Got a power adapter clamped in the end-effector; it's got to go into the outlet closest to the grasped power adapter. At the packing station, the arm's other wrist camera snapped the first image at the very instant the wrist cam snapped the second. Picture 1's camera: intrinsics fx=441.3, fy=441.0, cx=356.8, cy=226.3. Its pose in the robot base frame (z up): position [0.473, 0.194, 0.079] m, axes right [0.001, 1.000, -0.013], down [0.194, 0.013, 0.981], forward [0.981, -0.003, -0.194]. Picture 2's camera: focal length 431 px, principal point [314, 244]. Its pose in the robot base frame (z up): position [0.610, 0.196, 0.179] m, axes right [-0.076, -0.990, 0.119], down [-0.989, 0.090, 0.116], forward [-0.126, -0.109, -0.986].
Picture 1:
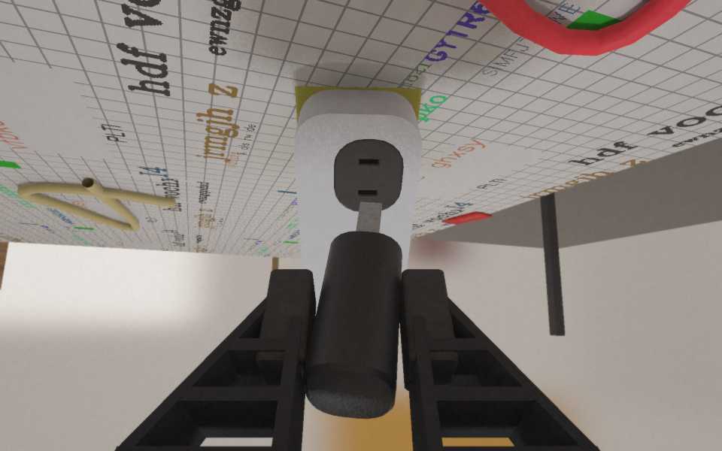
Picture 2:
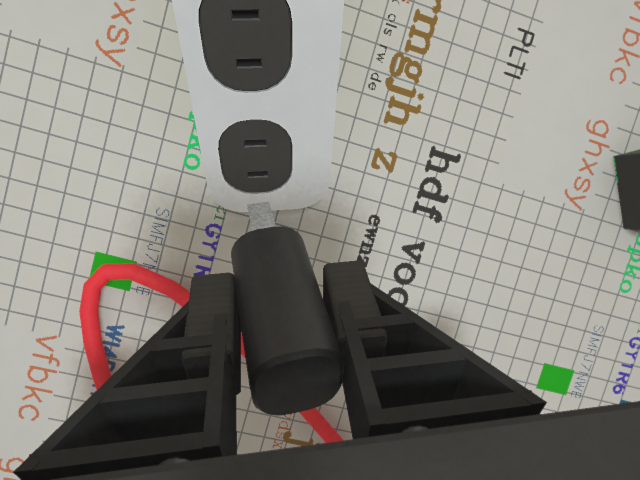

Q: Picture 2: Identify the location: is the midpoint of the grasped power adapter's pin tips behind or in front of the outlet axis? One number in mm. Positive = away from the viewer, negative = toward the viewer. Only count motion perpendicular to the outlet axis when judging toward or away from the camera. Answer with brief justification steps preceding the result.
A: Picture 2: tip at [260, 221], outlet at [256, 159]
Picture 1: tip at [370, 219], outlet at [368, 177]
Let g be the gap along the axis, d the offset away from picture 2's camera, and s the offset to the right in picture 2
s ≈ -0.1 mm
In picture 2 it looks 18.0 mm out along the axis: 0.59 g + 0.81 d = 18.0
In picture 1 it looks 12.5 mm out along the axis: 0.53 g - 0.85 d - 0.08 s = 12.5
Solving: g = 27.3 mm, d = 2.3 mm
So: +2.3

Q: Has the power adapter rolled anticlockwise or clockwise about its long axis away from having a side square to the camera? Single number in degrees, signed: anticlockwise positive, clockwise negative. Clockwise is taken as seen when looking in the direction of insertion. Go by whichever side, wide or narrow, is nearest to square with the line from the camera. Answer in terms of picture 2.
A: -5

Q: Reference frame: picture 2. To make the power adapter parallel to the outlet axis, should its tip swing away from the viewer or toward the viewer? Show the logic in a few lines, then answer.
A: If it were straight, the power adapter would be seen about 44° from end-on
It's seen about 39° from end-on
Its rear end leans 44 - 39 = 5° toward the viewer, so its tip points away from the viewer
So: Toward

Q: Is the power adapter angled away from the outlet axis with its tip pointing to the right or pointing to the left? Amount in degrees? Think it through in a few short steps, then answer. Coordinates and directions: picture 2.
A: Tip at [260, 221]
50 mm back along its center line: [293, 366]
If it were straight, that would be at [269, 381]
The difference has a component of 24.6 px to the right
At about 4.66 px/mm, that's 24.6 / 4.66 = 5.3 mm
Its rear end leans asin(5.3 / 50) = 6° that way, so its tip points to the left
So: Left, 6°

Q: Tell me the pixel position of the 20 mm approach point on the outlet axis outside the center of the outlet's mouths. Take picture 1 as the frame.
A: [369, 211]

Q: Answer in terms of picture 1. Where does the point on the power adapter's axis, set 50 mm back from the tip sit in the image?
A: [351, 374]

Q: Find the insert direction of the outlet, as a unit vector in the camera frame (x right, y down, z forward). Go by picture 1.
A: [0.00, -0.62, 0.79]

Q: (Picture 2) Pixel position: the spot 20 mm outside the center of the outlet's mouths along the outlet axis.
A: [259, 199]

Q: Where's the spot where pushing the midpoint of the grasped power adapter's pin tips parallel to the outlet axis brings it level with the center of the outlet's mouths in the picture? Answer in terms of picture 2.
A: [256, 165]

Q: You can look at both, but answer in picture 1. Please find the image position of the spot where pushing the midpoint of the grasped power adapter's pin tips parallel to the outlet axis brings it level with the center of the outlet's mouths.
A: [368, 172]

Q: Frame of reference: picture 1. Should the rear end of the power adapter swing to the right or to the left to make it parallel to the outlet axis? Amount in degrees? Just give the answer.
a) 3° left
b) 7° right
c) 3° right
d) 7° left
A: b
